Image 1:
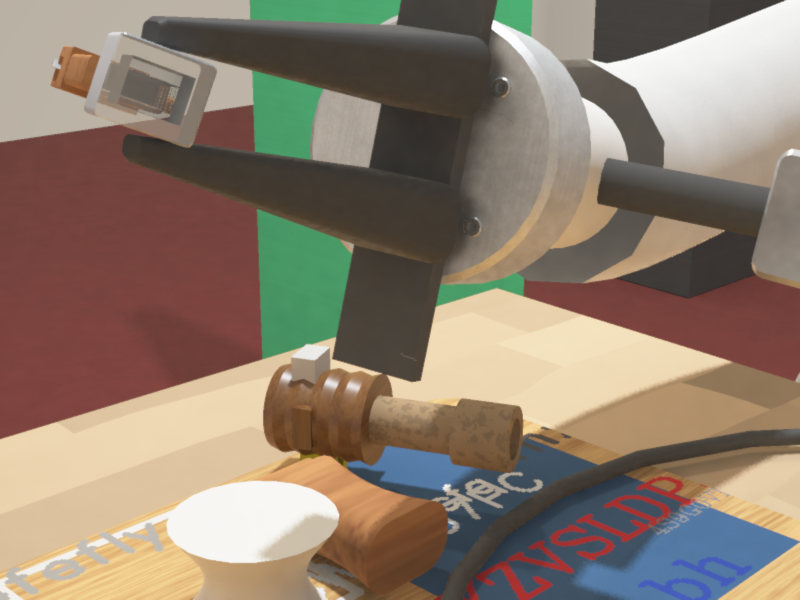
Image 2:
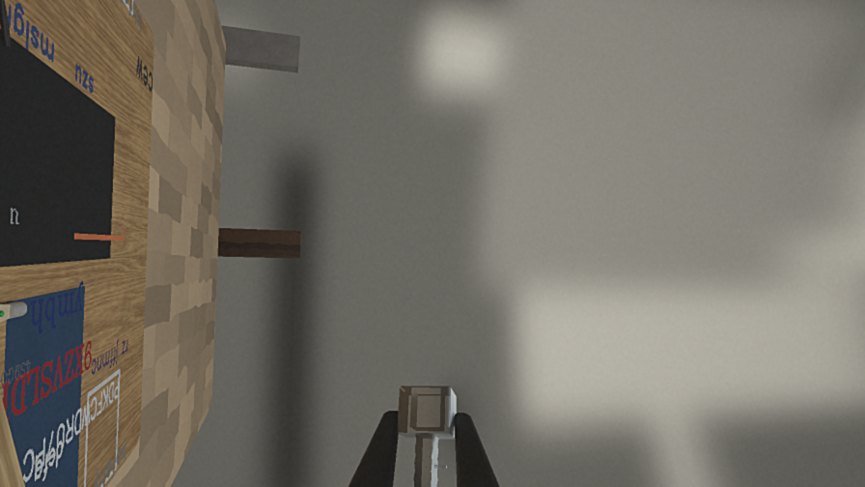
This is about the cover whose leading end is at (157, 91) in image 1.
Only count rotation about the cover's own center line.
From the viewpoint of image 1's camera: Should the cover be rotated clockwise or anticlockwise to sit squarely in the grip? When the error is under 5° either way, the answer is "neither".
anticlockwise
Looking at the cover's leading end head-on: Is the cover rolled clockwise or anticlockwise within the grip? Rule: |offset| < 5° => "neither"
clockwise
